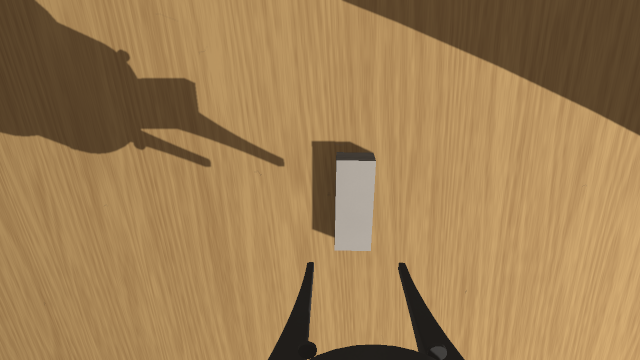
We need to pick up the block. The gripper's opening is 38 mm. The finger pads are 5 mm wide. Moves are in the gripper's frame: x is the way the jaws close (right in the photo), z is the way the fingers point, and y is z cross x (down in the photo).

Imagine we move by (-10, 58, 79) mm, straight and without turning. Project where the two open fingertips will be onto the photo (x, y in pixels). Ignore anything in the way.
(306, 272) and (361, 272)

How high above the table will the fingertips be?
-17 mm

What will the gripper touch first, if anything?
The table

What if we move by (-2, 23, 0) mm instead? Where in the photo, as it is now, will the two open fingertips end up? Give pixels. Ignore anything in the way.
(309, 307) and (390, 308)

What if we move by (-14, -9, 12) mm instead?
(285, 234) and (365, 234)
